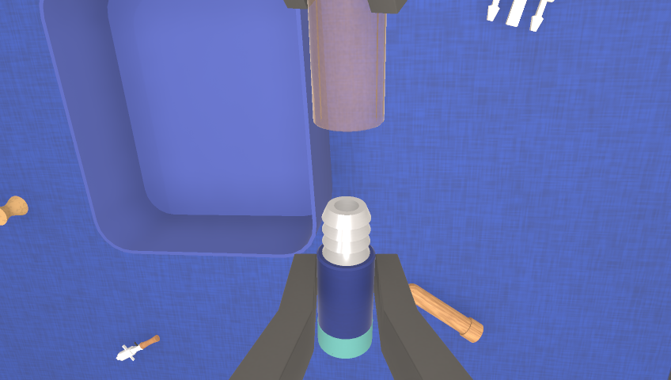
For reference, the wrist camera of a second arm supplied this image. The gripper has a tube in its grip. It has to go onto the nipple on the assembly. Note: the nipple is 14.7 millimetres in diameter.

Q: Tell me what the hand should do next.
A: It's lined up and straight, so guide it straight on.
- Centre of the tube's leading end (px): x=348, y=120
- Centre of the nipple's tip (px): x=346, y=205
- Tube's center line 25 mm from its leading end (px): x=347, y=21
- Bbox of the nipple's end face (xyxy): [327, 196, 366, 215]
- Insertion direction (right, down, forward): [0.00, 0.89, 0.46]
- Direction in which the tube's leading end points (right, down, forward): [0.03, 0.89, 0.45]
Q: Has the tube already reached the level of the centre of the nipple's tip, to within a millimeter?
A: No
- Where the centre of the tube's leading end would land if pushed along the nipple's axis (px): x=347, y=204
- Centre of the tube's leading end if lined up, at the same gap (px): x=347, y=120
